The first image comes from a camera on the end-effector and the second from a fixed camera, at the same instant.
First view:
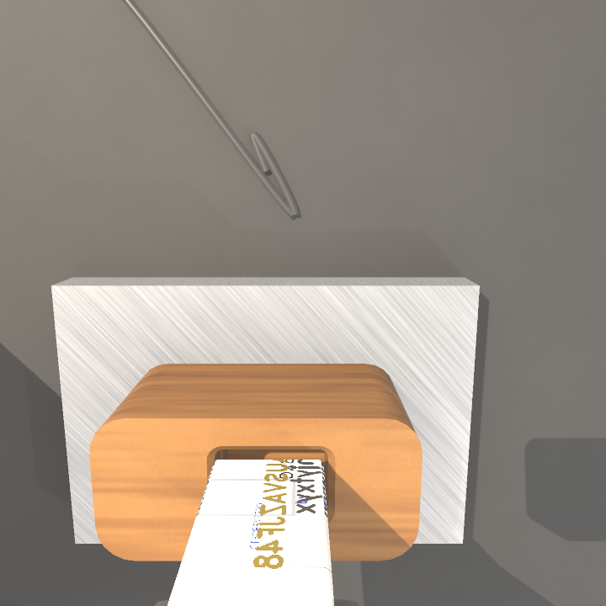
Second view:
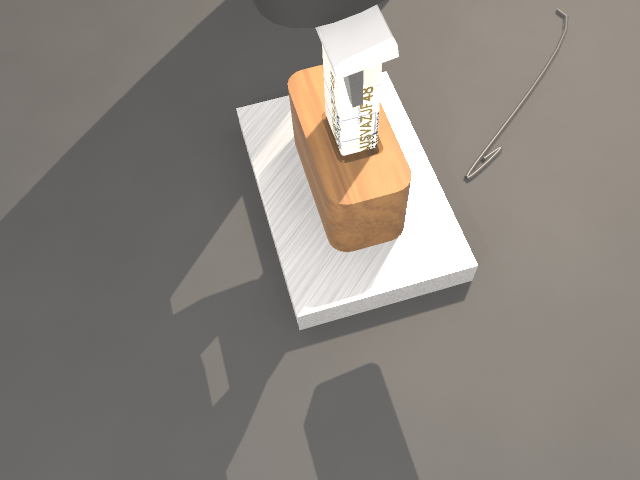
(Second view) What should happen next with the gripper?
It's lined up and straight, so slide it straight in.
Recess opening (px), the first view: (271, 486)
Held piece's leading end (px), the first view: (268, 490)
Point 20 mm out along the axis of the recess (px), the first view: (266, 528)
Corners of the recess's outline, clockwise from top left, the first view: (213, 452), (328, 452), (327, 519), (215, 519)
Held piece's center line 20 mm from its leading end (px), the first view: (264, 533)
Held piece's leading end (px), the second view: (350, 129)
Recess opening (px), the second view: (351, 132)
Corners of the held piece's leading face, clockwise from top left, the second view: (324, 112), (359, 103), (378, 147), (341, 156)
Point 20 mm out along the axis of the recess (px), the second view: (351, 106)
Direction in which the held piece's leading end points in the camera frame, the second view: [0.04, 0.49, 0.87]
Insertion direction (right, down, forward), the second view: [0.04, 0.49, 0.87]
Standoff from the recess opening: 1.7 mm
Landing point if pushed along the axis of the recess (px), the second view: (350, 131)
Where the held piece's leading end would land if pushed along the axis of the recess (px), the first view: (269, 487)
